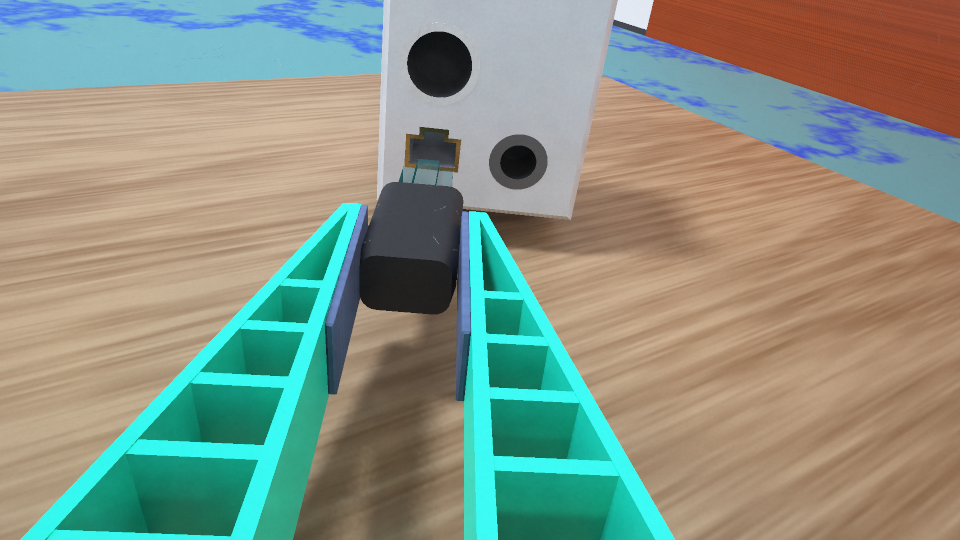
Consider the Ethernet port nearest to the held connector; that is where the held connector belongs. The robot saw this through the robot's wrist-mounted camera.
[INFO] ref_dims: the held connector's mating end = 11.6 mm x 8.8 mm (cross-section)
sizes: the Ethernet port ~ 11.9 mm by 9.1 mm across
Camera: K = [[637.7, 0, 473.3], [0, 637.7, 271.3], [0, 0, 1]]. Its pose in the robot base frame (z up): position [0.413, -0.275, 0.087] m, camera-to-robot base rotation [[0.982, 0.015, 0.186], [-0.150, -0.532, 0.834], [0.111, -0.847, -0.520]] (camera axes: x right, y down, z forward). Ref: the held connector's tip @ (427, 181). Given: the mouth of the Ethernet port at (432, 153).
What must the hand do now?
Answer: It's lined up and straight, so guide it straight in.
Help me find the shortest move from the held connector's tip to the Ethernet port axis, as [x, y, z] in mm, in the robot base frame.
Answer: [0.0, 0.0, -0.1]
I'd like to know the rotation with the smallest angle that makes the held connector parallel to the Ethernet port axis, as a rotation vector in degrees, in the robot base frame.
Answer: [0, 0, 1]
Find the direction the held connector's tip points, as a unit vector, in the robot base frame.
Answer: [0.17, 0.98, 0.00]
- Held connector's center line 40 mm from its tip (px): (408, 269)
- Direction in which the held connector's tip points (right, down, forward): [0.02, -0.52, 0.85]
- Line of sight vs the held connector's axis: 24°
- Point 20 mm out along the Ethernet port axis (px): (427, 184)
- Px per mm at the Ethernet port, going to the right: 3.9
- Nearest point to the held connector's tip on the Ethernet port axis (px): (427, 181)
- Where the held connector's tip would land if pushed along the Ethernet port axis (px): (432, 153)
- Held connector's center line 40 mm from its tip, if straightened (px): (413, 270)
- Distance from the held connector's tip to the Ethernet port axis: 0.1 mm
